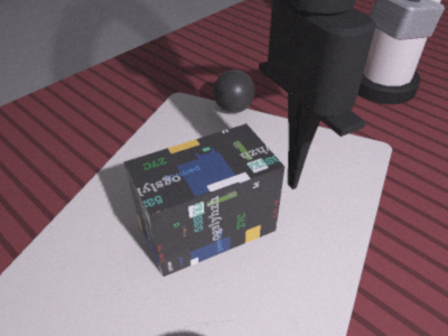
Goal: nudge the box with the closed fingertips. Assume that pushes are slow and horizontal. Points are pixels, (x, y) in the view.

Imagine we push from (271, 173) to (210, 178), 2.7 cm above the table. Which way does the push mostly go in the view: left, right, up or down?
left

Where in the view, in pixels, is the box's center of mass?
(205, 198)

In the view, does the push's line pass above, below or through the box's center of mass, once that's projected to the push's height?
Above it

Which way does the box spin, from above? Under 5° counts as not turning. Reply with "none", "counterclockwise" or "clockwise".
counterclockwise
